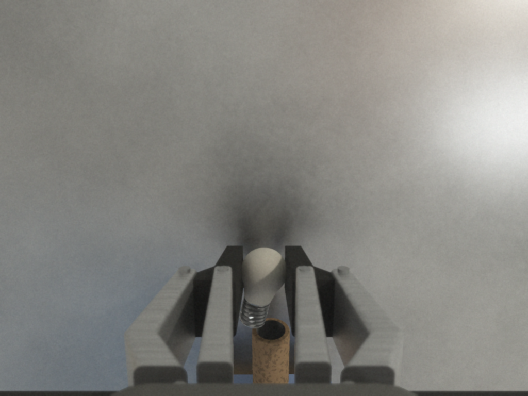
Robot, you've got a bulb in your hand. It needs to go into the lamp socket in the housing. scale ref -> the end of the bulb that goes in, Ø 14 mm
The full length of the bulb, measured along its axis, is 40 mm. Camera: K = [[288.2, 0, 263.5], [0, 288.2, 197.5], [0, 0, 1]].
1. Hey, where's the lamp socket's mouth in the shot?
[270, 329]
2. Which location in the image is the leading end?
[252, 319]
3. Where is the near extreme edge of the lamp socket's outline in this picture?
[271, 339]
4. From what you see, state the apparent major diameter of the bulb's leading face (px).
26
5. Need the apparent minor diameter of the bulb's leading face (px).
17
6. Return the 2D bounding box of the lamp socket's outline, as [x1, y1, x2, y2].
[256, 320, 285, 339]
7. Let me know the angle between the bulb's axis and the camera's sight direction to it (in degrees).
52
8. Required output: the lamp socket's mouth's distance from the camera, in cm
16.3 cm
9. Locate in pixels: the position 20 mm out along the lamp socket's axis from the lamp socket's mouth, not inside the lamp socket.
[271, 295]
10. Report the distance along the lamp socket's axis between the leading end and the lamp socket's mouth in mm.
5 mm
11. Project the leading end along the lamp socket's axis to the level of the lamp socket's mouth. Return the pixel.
[252, 327]
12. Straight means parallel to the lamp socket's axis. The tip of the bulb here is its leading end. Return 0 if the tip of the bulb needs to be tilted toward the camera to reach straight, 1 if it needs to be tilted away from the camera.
0
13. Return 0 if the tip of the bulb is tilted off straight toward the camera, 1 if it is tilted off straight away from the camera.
1
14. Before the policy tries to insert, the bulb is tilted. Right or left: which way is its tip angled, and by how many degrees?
Left, 12 degrees
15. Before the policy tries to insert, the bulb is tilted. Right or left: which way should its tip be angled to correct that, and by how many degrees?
Right, 12 degrees
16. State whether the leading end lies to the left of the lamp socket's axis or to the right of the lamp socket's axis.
Left
